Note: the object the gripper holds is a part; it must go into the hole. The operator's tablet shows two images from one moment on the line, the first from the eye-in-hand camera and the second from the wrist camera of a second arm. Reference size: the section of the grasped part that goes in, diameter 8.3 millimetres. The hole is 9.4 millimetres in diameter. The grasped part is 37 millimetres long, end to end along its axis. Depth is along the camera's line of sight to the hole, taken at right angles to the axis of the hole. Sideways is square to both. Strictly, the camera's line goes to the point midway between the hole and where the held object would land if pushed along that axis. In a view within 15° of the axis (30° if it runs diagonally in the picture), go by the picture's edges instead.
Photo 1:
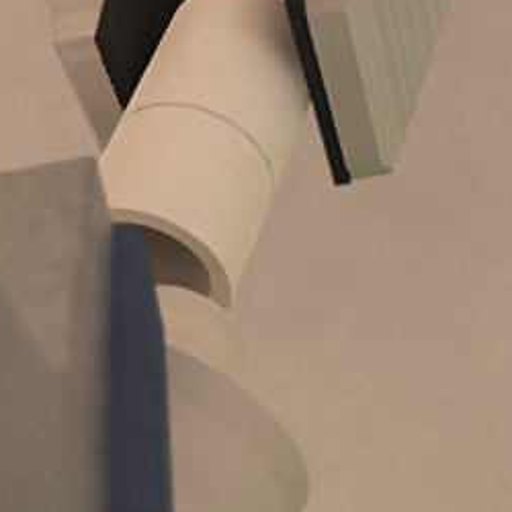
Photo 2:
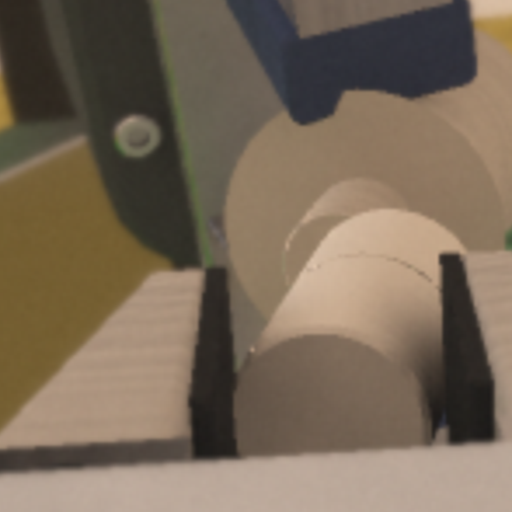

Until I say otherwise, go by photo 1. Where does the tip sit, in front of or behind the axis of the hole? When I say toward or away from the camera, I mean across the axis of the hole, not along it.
In front
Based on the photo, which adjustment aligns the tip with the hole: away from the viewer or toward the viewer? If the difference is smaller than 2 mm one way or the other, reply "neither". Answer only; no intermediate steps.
Away
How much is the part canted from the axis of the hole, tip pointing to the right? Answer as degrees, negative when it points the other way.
+1
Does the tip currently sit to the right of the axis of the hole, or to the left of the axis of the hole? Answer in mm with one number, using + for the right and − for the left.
+3.8
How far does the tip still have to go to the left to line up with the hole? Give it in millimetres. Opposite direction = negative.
+3.8
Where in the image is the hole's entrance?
(144, 274)
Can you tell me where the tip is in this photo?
(184, 327)
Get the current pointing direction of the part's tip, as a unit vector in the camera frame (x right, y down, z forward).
[0.36, -0.77, 0.52]
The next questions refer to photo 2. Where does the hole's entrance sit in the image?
(392, 294)
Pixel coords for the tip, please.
(337, 267)
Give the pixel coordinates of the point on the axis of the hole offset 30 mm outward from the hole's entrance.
(450, 178)
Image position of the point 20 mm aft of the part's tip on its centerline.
(391, 191)
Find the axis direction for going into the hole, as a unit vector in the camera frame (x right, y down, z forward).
[-0.16, 0.36, -0.92]
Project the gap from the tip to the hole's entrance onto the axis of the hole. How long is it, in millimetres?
4.9 mm
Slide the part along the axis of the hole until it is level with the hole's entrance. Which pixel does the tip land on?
(324, 288)
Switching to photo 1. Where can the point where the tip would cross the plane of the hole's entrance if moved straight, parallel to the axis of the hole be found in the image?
(207, 271)
